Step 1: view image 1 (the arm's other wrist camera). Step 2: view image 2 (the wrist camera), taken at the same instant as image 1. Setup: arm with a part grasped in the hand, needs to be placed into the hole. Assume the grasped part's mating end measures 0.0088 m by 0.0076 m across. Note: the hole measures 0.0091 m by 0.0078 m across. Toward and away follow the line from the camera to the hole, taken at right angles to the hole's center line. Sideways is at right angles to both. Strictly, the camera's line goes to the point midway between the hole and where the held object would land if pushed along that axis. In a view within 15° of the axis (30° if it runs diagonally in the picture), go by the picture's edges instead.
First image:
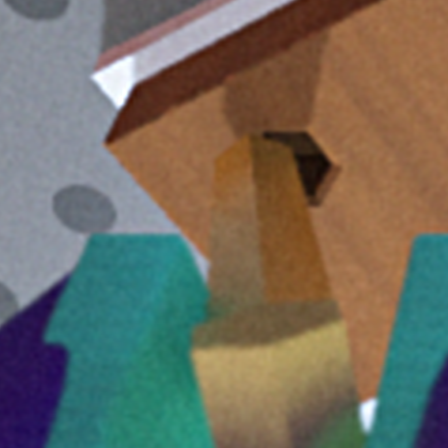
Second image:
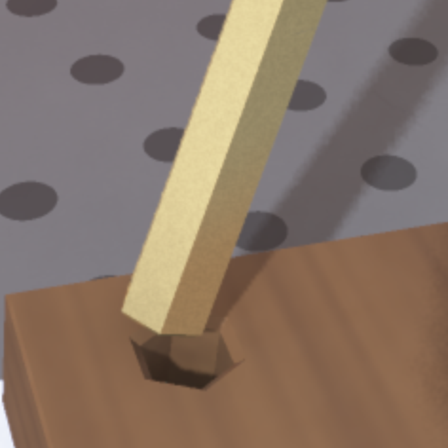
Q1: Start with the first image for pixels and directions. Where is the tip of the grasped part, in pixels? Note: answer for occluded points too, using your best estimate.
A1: (257, 172)
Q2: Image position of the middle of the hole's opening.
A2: (288, 167)
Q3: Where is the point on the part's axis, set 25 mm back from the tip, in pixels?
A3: (262, 218)
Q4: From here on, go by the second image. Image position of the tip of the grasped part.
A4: (162, 317)
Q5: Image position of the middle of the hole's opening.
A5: (187, 347)
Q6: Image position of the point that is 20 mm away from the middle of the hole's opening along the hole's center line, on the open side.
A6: (207, 178)
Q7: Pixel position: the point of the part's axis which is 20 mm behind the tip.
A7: (233, 124)
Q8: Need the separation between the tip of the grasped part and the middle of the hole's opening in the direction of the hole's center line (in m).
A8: 0.002
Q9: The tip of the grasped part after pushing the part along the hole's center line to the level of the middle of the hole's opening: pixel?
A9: (160, 336)
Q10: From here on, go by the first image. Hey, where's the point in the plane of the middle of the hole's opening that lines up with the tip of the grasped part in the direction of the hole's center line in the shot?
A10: (260, 161)
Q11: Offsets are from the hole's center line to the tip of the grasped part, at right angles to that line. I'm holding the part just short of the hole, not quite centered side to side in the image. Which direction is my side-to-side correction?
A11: Rightward.
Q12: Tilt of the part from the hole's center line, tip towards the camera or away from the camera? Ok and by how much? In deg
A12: 21 deg away
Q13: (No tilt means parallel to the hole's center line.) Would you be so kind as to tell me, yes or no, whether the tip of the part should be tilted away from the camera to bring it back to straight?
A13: No
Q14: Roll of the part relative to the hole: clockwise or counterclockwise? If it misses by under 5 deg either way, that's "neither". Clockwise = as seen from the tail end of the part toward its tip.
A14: Clockwise
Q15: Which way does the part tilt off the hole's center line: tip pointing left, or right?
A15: Left
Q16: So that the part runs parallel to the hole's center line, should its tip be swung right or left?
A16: Right
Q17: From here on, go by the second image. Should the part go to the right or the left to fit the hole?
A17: It should go to the right.
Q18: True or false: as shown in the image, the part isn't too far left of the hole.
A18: False
